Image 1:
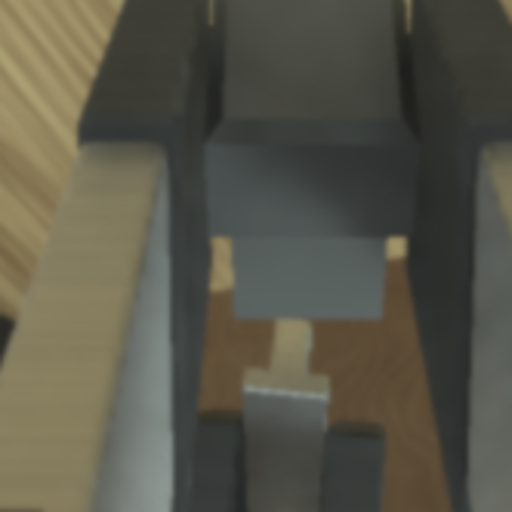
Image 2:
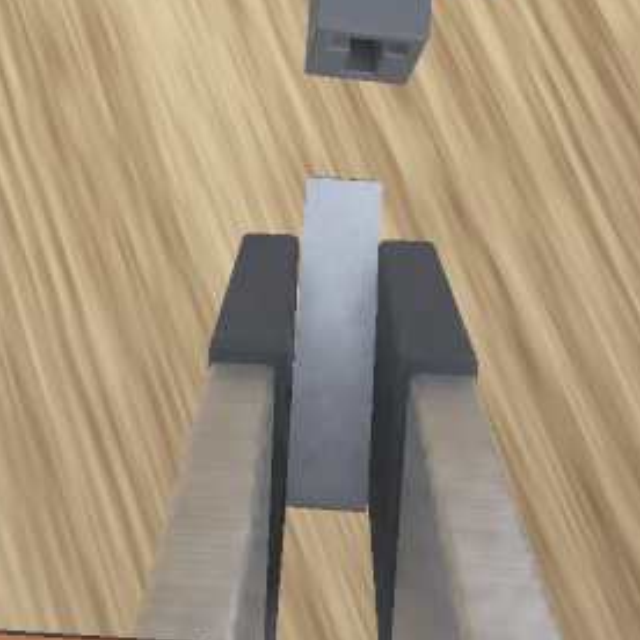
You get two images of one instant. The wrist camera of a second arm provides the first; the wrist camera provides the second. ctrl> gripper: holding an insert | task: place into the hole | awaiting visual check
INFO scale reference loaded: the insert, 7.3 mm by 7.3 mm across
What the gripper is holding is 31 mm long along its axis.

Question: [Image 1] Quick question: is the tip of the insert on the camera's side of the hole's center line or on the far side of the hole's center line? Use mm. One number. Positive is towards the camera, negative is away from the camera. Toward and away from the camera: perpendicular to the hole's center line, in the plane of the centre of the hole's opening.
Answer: -0.6

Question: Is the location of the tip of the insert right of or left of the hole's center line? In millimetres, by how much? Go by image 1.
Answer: left, 1.3 mm

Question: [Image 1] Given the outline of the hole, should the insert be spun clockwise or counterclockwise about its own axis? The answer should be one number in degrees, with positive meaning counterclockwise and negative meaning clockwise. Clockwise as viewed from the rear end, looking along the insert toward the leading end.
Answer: -6

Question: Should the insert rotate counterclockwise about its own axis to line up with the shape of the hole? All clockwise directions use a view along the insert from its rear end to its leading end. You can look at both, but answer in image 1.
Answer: no

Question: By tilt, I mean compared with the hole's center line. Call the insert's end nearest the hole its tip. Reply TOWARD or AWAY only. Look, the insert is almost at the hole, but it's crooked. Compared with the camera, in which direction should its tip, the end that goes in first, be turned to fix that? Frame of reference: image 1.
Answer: AWAY

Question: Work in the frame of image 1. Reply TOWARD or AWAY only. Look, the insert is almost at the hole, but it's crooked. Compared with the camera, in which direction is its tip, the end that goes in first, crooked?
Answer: TOWARD
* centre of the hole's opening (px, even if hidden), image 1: (306, 261)
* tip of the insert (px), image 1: (289, 354)
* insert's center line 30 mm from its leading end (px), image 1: (288, 505)
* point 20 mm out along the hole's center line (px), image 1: (303, 395)
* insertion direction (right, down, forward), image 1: [0.00, -0.77, -0.63]
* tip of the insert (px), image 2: (343, 188)
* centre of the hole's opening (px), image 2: (364, 58)
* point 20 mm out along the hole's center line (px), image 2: (355, 241)
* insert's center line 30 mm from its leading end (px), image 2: (324, 503)
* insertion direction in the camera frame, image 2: [0.07, -0.93, 0.37]
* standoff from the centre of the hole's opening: 14.4 mm
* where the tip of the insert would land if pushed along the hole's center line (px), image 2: (350, 59)
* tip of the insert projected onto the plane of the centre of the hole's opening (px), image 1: (289, 254)
